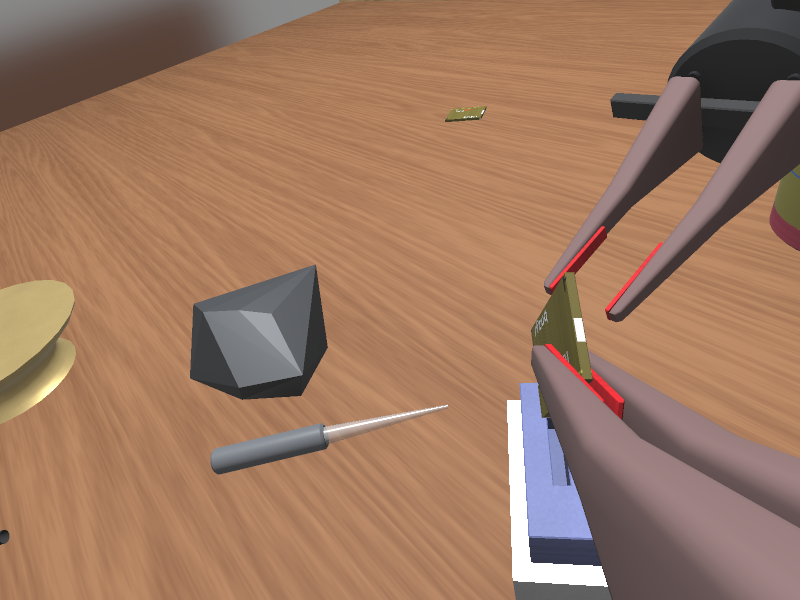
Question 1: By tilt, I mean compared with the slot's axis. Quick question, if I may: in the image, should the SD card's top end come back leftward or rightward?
It should come back 15° leftward.
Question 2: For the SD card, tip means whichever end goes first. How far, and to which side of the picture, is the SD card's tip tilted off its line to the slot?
15° to the left
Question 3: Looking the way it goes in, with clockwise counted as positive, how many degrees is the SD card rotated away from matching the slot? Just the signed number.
-5
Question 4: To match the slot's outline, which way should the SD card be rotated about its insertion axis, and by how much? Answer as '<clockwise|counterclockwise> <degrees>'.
clockwise 5
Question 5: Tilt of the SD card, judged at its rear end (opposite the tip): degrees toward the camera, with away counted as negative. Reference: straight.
22°
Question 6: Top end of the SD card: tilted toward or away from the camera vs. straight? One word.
toward
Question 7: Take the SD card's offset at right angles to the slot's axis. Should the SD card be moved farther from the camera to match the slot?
No
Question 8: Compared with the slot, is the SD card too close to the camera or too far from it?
Too far
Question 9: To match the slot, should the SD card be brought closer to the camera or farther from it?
Closer
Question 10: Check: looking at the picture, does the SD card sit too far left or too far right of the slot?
Too far left
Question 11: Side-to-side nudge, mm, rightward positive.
4 mm
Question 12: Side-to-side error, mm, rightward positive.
-4 mm
